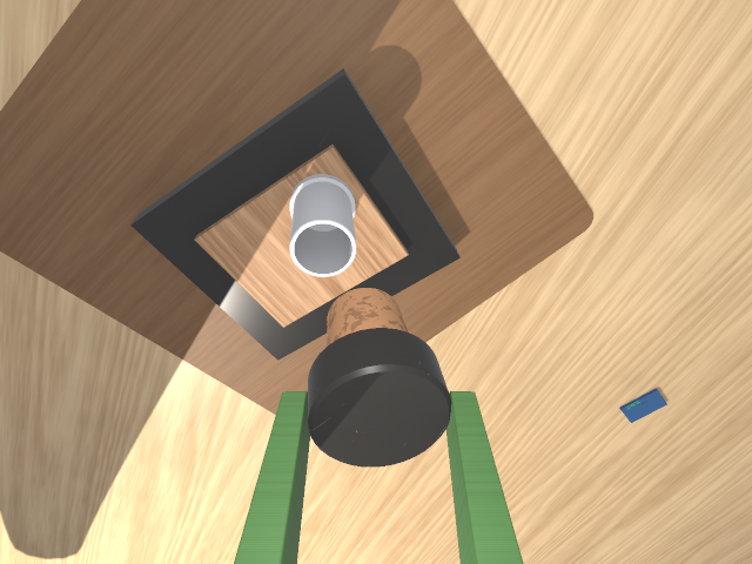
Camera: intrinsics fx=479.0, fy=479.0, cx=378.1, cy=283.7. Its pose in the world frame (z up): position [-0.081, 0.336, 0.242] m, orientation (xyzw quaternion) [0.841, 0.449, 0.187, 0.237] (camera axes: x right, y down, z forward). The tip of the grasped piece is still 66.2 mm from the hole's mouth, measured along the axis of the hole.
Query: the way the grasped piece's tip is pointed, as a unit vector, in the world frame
[0.02, -0.04, -1.00]

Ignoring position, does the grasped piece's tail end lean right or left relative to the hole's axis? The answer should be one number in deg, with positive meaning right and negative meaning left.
+1

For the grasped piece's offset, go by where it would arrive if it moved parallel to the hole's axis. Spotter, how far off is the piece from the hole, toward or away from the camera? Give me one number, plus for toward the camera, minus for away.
+14.4 mm

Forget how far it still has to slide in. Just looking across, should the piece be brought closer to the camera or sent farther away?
farther away

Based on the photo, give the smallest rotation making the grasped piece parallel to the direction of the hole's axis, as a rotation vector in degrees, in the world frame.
[2, 1, 0]

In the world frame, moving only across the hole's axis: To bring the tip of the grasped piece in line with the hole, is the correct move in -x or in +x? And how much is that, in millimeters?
5.7 mm +x

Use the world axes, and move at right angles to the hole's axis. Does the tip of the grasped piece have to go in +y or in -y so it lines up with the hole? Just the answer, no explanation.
-y

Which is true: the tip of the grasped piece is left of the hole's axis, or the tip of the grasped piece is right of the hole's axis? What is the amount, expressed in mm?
12.6 mm right

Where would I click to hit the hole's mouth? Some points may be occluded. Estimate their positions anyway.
x=323, y=249

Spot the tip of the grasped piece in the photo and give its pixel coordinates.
x=363, y=318

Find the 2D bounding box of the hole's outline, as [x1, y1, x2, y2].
[294, 223, 352, 274]

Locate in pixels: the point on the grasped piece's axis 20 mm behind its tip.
x=371, y=363

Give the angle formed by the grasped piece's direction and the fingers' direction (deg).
12

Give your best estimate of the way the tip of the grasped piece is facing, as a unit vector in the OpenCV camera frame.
[-0.13, -0.53, 0.84]

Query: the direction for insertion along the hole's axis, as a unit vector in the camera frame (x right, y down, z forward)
[-0.10, -0.57, 0.82]

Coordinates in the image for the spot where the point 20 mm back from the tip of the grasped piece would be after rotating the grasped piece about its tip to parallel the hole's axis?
x=369, y=365

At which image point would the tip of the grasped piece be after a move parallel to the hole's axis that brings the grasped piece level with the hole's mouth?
x=351, y=217

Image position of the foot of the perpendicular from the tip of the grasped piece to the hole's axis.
x=325, y=357
